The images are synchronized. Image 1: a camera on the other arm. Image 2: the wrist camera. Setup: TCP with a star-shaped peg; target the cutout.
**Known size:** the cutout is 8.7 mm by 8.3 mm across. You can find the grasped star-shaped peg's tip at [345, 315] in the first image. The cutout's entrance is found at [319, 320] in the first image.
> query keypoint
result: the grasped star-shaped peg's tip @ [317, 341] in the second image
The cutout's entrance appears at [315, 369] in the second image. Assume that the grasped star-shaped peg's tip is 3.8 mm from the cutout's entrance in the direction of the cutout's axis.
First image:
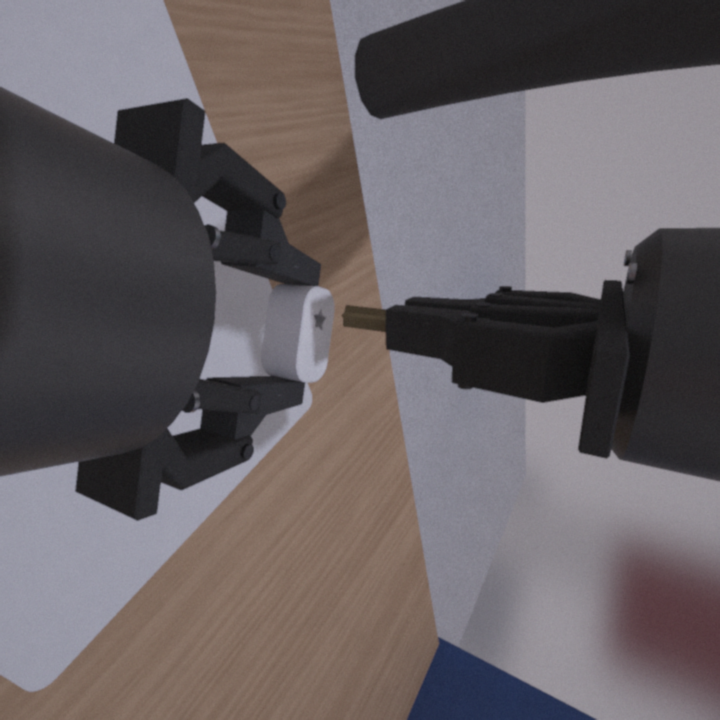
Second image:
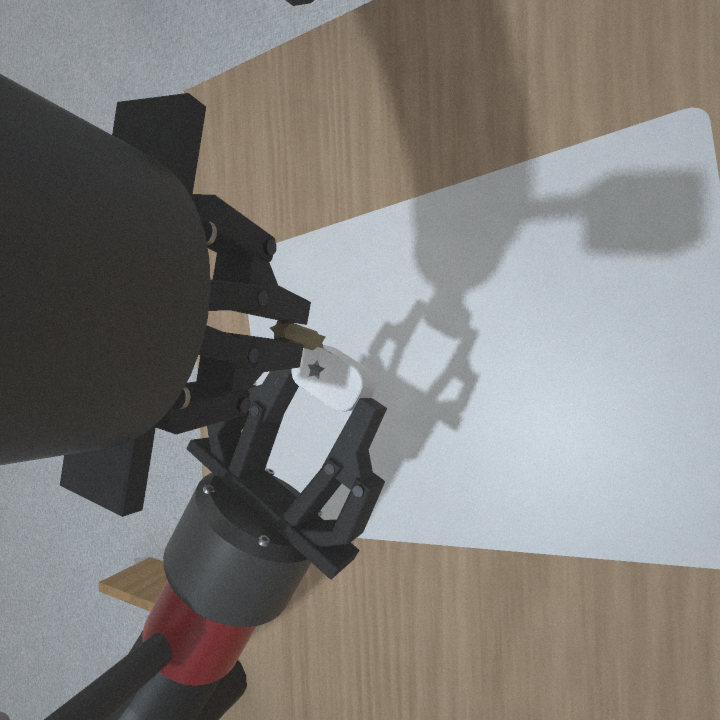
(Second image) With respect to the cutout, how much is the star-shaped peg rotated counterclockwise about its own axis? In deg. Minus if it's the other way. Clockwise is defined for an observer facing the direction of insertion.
+19
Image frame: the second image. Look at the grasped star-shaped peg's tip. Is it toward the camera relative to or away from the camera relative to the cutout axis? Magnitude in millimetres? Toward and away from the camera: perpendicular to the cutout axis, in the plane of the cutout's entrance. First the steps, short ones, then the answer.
The second image: tip at [317, 341], cutout at [315, 369]
The first image: tip at [345, 315], cutout at [319, 320]
Let g be the gap along the axis, d the offset away from the second image's camera, and s the offset downward in the second image
s ≈ -12.1 mm
In the second image it looks 0.0 mm out along the axis: 0.5 g + 0.87 d + 0.06 s = 0.0
In the first image it looks 9.6 mm out along the axis: 0.84 g - 0.18 d - 0.51 s = 9.6
Solving: g = 3.8 mm, d = -1.3 mm
Final answer: toward, 1.3 mm
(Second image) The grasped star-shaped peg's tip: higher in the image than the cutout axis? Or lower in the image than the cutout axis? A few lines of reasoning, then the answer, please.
Tip at [317, 341], cutout at [315, 369]
Gap along the axis ≈ 3.8 mm
Pushed straight in, it lands at [322, 342]
Its miss has a component of 28.1 px up in the image
Scale that way ≈ 2.33 px/mm
Offset = 28.1 / 2.33 = 12.1 mm
Final answer: higher
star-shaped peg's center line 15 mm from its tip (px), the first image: [381, 320]
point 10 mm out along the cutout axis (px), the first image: [343, 323]
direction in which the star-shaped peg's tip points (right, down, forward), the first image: [-0.90, -0.15, 0.40]
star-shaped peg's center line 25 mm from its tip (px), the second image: [286, 331]
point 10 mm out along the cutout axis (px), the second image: [303, 368]
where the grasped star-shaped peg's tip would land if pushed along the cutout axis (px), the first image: [336, 315]
